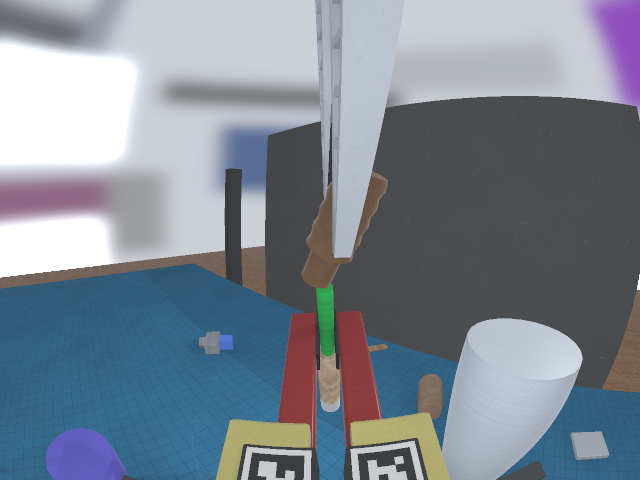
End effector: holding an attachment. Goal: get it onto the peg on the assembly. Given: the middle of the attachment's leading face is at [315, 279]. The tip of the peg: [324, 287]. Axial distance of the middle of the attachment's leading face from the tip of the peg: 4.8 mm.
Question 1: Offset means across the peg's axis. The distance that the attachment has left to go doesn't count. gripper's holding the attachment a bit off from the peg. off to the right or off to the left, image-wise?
to the left

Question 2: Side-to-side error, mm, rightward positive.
-2.8 mm

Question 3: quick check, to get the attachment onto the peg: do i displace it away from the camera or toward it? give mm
away from the camera, 1.5 mm

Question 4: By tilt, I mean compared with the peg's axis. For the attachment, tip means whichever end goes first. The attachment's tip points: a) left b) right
a

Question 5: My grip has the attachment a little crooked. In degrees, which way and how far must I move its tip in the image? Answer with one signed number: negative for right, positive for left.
-24°
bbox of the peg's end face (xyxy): [316, 281, 333, 292]
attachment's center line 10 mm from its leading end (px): [327, 254]
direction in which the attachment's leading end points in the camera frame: [-0.36, 0.84, 0.41]
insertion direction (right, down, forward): [0.05, 0.88, 0.48]
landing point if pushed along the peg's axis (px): [316, 290]
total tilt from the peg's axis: 24°
